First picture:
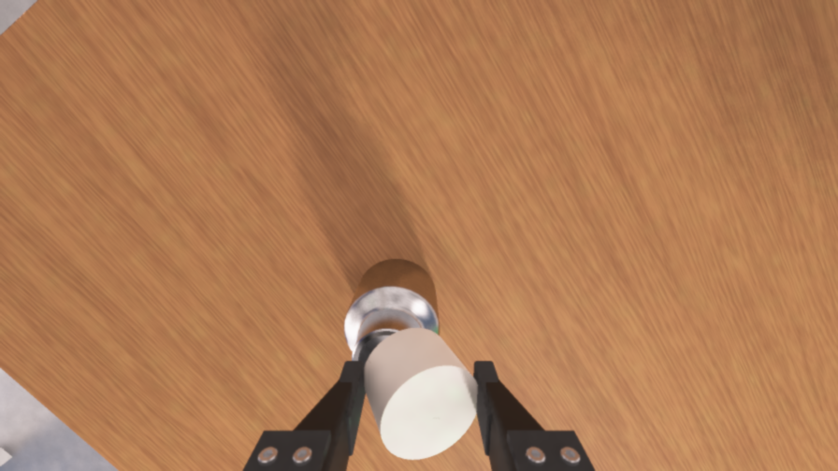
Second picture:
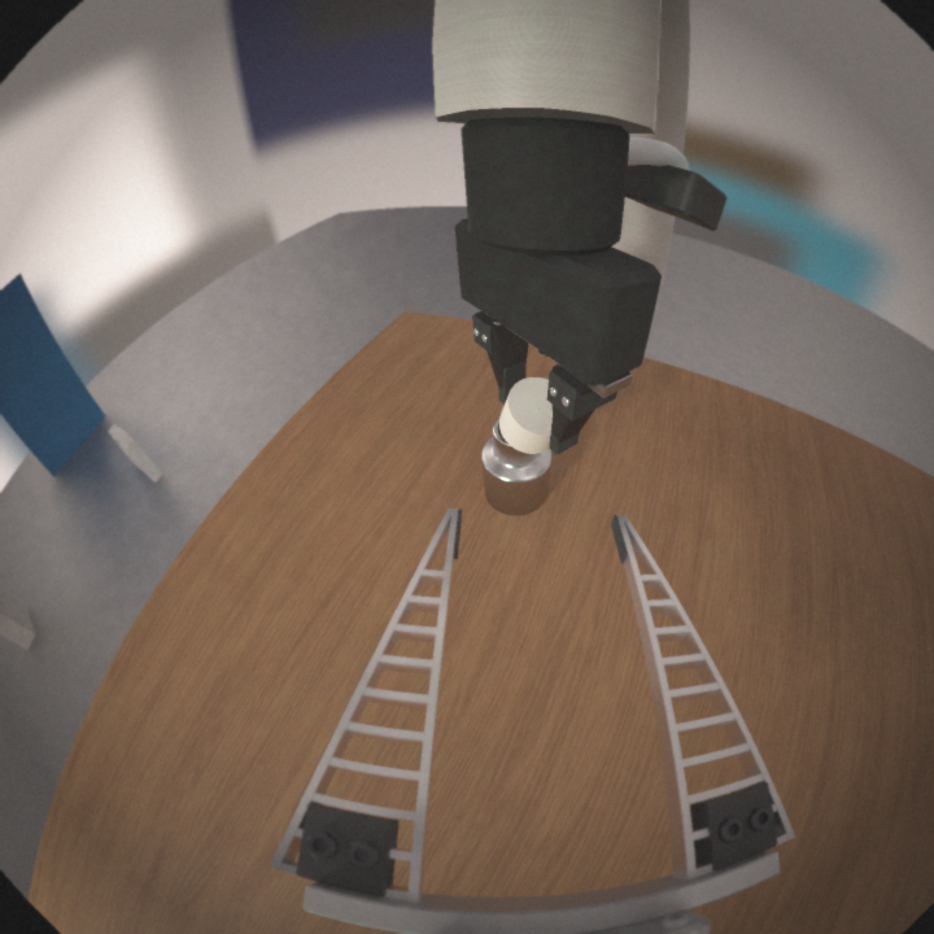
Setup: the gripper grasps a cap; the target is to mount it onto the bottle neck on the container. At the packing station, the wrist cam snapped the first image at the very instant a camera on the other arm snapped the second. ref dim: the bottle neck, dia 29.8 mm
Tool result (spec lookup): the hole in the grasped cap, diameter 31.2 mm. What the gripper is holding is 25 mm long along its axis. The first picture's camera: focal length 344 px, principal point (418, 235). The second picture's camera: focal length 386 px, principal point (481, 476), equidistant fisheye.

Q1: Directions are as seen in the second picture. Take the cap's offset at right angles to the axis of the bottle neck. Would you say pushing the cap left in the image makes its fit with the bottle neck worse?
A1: No

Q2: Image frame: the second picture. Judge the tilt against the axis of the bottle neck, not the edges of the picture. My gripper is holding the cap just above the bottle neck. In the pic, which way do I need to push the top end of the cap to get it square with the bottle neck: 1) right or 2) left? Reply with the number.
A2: 2

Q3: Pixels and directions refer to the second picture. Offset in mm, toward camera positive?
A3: 5.3 mm

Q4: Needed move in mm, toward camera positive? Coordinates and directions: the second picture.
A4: -5.3 mm

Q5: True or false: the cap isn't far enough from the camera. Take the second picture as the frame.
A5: True

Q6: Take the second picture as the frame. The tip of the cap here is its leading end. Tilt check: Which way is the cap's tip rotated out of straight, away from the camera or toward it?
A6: The tip is rotated 18° away from the camera.

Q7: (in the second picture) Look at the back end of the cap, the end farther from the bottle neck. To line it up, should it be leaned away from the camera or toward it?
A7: Away

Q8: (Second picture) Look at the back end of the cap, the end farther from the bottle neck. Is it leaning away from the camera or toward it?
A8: Toward it
